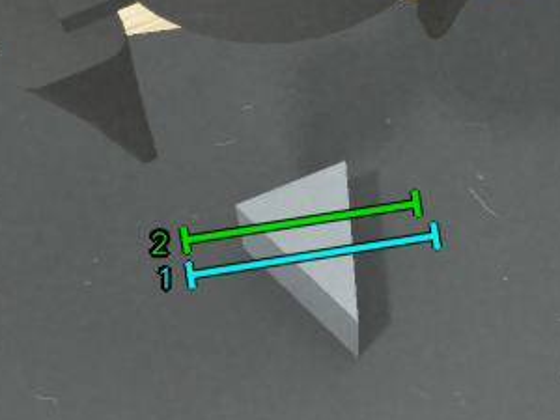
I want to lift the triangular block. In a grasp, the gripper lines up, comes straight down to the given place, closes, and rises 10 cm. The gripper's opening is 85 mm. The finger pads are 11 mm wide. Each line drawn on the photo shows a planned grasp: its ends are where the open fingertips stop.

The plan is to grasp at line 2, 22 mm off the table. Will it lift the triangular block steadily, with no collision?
Yes.
